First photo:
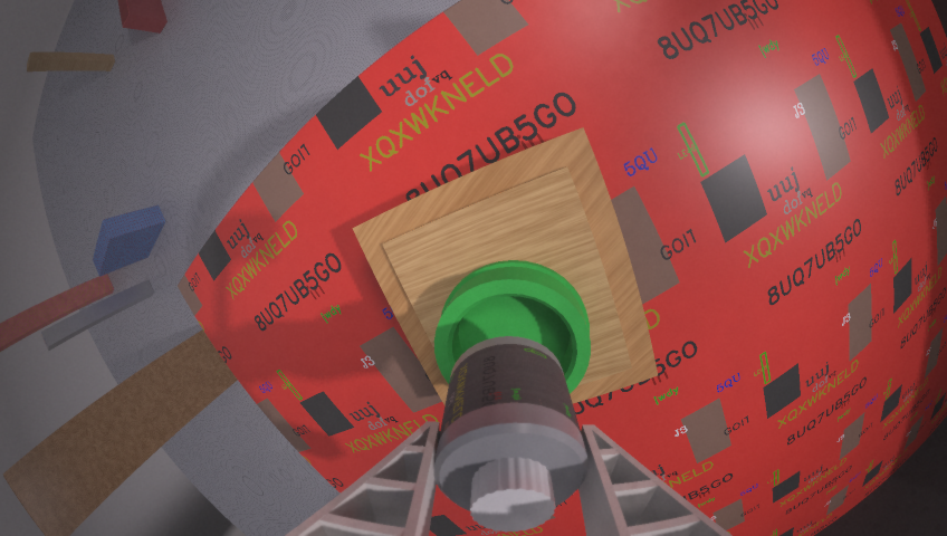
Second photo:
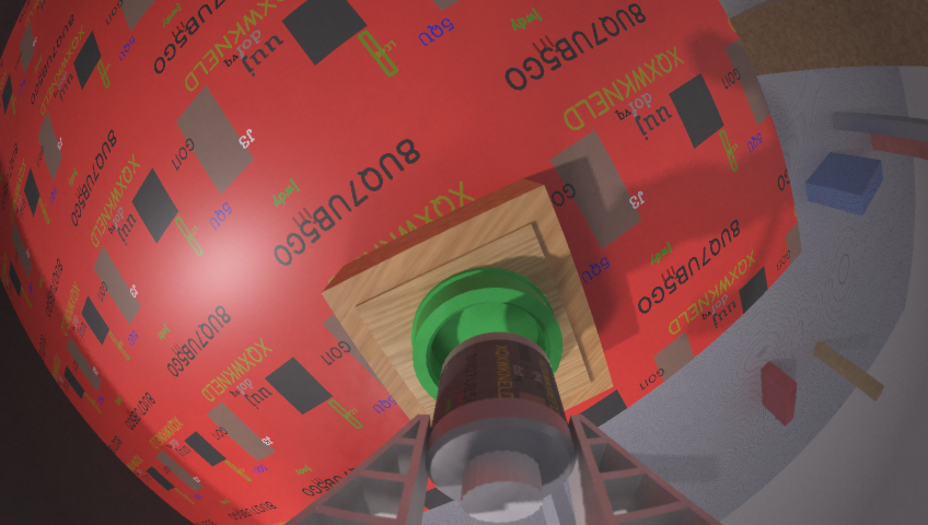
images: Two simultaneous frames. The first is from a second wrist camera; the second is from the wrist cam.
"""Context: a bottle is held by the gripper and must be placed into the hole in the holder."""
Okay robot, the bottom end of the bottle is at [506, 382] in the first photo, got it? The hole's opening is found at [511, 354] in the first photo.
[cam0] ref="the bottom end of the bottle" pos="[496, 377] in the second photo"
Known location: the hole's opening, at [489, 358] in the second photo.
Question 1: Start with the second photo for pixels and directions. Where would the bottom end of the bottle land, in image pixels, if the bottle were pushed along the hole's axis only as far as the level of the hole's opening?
[490, 353]
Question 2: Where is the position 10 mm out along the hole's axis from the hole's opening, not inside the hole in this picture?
[492, 369]
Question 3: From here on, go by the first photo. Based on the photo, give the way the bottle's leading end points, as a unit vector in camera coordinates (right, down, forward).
[0.05, -0.30, 0.95]
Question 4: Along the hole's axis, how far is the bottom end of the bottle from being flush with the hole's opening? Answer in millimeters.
19.9 mm
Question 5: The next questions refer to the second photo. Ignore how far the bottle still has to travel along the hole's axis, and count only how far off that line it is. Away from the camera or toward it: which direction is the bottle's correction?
Away from the camera.
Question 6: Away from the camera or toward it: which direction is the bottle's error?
Toward the camera.
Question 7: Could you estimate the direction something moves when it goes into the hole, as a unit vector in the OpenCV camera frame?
[-0.07, -0.30, 0.95]
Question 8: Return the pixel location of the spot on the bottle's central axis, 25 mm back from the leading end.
[498, 414]
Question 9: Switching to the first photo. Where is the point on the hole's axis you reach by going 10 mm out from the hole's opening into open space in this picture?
[510, 365]
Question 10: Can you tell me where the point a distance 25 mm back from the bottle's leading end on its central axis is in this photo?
[508, 420]
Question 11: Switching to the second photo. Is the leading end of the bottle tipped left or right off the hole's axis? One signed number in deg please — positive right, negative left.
6
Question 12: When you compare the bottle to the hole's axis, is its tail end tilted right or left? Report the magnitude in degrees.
6 degrees left
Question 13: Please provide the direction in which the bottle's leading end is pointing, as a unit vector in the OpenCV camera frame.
[0.05, -0.30, 0.95]
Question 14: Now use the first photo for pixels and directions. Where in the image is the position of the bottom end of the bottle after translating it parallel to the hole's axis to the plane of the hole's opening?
[510, 359]
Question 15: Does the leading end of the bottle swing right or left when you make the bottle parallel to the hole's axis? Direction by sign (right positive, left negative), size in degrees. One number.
7
